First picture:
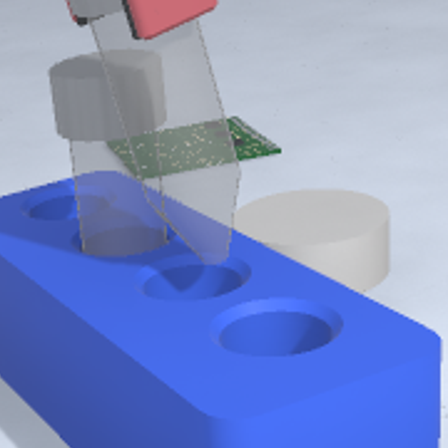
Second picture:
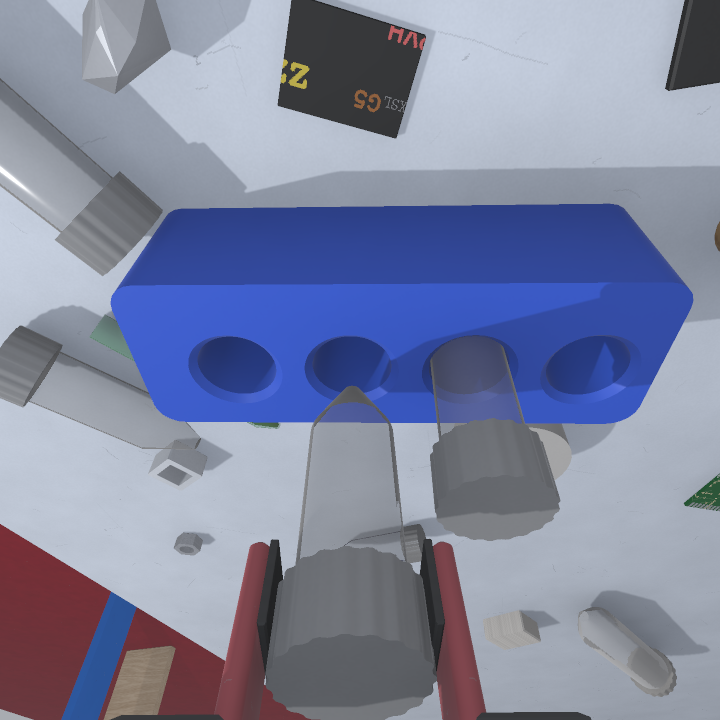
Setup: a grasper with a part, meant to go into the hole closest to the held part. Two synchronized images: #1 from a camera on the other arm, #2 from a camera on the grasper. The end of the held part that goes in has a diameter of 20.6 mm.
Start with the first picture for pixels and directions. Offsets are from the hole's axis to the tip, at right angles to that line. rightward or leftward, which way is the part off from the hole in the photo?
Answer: rightward

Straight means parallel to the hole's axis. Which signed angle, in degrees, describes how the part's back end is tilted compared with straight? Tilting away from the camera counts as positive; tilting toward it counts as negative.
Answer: -3.3°

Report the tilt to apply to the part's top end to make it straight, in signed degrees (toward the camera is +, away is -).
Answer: -3.3°

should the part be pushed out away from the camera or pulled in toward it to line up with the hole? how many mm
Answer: pulled in toward the camera, 3 mm

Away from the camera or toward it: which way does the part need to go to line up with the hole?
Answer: toward

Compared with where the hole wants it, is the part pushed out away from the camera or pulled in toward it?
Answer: Pushed out

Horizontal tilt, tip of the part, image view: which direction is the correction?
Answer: Left

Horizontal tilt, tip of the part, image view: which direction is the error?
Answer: Right

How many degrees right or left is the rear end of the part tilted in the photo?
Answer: 11.1° left.
